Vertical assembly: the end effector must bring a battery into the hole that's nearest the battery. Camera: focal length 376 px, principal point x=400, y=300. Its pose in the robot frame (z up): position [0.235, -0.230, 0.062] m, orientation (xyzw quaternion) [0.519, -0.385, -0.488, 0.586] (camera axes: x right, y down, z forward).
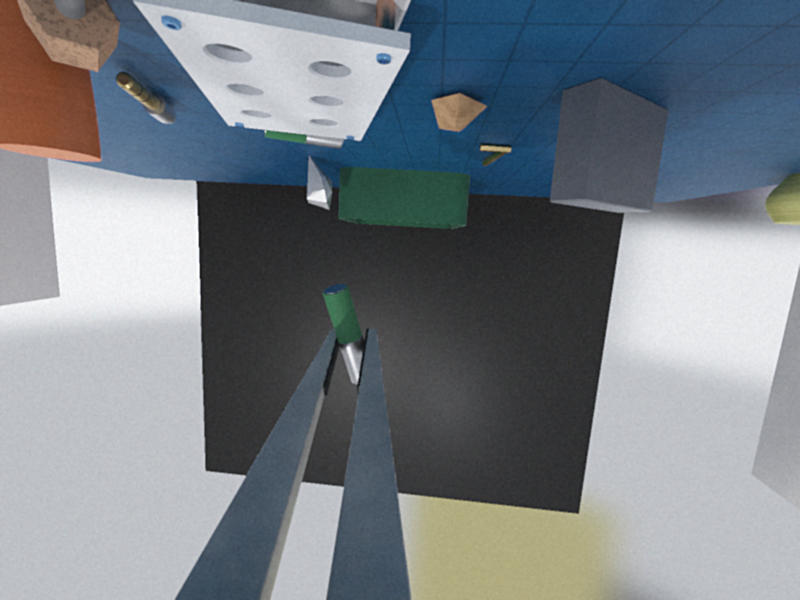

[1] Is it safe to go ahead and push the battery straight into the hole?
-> Not yet. Swing the battery's tail end 18° to the left and 11° nearer to the camera, pivoting on its tip. Shift the battery 4.7 mm to the left and 4.6 mm nearer to the camera. Then push it straight in.
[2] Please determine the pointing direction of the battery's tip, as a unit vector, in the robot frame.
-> [0.17, 0.32, -0.93]
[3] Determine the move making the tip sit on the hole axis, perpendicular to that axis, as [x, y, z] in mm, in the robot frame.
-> [4.4, 4.9, 0.0]
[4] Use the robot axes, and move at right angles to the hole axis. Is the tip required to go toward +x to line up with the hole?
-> Yes
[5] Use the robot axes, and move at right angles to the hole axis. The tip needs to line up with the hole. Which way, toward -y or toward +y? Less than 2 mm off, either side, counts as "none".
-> +y
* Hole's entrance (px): x=327, y=102
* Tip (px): x=335, y=288
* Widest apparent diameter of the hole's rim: 33 px
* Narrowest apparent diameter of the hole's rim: 11 px
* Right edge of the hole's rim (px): x=343, y=104
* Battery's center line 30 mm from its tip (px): x=354, y=351
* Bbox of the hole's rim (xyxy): [310, 96, 343, 108]
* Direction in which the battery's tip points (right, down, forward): [-0.22, -0.89, -0.39]
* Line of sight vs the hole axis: 73°
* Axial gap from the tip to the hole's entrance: 67.7 mm
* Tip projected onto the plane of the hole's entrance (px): x=340, y=108
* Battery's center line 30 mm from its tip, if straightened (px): x=333, y=360
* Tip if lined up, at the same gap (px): x=322, y=289
